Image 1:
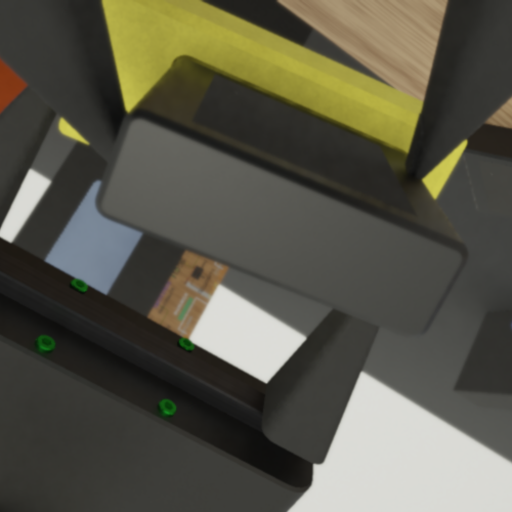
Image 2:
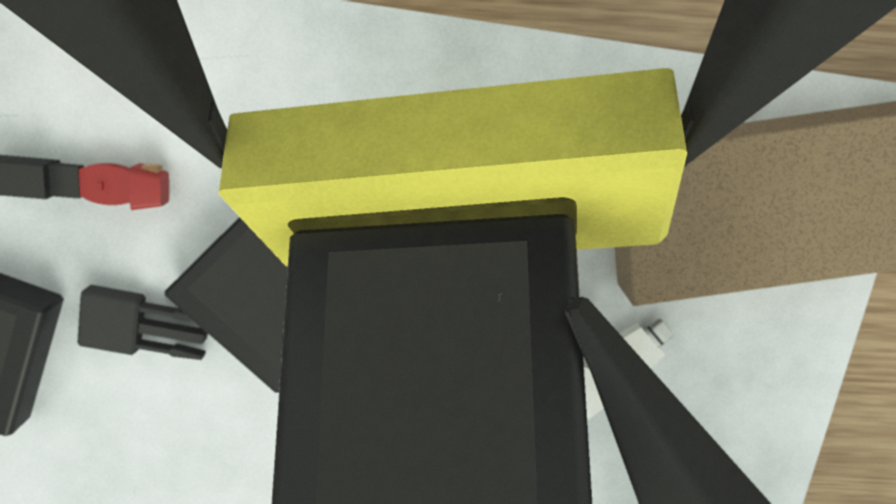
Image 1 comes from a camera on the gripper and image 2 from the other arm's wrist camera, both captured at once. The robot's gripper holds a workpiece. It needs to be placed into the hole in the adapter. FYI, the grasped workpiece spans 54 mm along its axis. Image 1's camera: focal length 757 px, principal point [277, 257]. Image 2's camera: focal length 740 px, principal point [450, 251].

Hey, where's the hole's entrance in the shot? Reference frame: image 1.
[281, 142]
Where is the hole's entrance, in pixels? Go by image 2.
[434, 229]
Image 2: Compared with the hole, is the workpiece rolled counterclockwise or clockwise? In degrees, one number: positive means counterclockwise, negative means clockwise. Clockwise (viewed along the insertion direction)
0
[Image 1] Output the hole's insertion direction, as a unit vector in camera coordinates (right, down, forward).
[0.05, -0.44, 0.89]
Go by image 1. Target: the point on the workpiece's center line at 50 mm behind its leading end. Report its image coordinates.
[284, 223]
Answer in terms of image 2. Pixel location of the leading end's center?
[434, 235]
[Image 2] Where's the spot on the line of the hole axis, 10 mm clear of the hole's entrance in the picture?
[434, 279]
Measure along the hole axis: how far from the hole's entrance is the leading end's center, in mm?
1.2 mm
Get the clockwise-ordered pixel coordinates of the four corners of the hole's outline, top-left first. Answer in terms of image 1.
[176, 49], [415, 155], [377, 226], [147, 129]
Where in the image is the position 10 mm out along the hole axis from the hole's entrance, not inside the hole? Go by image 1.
[279, 157]
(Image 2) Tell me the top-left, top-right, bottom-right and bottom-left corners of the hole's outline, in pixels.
[282, 219], [576, 195], [577, 238], [314, 258]
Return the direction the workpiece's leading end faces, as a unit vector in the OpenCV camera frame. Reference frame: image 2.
[0.00, -0.95, 0.32]
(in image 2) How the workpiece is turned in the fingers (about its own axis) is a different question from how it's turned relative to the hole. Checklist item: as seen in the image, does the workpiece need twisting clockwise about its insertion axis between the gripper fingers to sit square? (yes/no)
No
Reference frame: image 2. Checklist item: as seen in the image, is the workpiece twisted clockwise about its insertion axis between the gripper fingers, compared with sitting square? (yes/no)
Yes
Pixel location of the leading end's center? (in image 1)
[281, 143]
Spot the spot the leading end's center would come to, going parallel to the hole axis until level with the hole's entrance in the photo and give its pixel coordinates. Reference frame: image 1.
[281, 141]
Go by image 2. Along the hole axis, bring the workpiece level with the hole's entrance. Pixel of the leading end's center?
[434, 229]
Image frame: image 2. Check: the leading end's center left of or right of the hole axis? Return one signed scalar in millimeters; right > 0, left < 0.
0.0
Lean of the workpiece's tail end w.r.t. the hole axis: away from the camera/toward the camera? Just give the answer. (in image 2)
away
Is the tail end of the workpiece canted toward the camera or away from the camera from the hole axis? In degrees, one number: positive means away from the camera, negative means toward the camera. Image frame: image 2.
5
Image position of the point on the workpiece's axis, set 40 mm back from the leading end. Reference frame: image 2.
[433, 457]
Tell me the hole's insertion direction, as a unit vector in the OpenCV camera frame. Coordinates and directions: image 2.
[-0.01, -0.91, 0.41]
